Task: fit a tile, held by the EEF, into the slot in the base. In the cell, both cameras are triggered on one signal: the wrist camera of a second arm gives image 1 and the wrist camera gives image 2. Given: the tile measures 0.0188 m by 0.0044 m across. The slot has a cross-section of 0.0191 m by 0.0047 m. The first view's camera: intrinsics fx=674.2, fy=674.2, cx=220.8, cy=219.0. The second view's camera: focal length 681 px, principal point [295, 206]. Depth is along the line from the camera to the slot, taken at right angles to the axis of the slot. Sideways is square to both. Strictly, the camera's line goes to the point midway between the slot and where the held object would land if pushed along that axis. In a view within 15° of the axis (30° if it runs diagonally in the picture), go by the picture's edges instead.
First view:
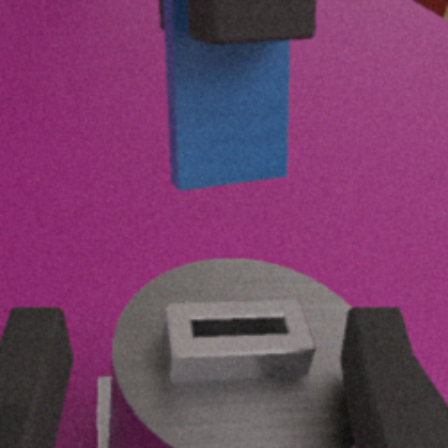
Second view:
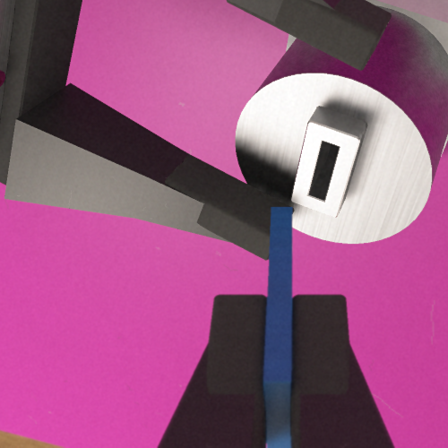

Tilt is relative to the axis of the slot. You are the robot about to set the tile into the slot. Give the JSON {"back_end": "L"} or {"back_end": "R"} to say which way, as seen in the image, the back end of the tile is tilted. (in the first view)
{"back_end": "L"}
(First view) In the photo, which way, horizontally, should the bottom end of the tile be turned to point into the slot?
Left
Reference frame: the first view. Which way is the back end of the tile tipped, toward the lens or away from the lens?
Away from the lens
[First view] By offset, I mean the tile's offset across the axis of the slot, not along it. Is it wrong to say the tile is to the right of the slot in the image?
Yes
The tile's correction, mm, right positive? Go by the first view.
7 mm
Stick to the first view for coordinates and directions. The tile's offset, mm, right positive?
-7 mm
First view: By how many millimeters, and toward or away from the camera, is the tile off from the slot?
2 mm toward the camera.
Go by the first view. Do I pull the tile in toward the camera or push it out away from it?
Push it out away from the camera, 2 mm.
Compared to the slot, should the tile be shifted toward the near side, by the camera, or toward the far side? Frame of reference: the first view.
Toward the far side, 2 mm.
